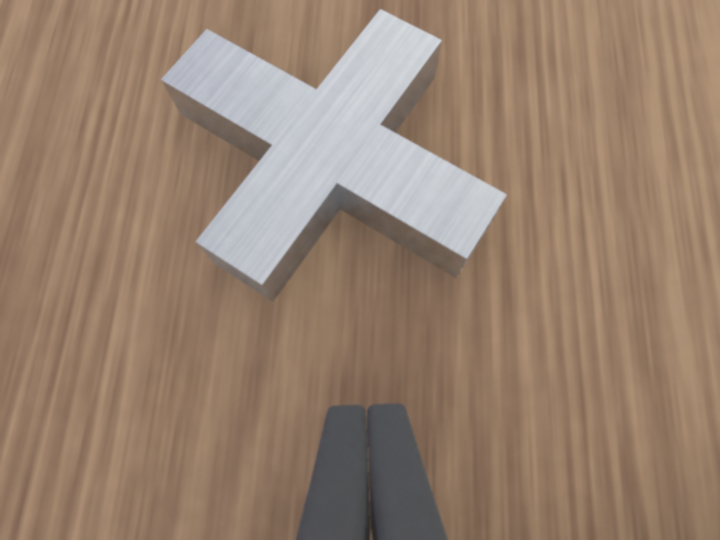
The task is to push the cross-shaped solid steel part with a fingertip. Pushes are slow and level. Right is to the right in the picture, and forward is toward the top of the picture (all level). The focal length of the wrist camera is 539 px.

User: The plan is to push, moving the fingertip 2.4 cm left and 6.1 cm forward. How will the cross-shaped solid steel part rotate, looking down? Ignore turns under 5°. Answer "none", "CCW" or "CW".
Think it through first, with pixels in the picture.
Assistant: The push goes from [367, 441] to [274, 196].
In the picture, it goes mostly up.
The center of mass is at [328, 150]. Projected to the push's height, it's at [327, 144].
The push's line passes left of the center of mass.
Pushing up, left of the center of mass, turns it clockwise.
Answer: CW
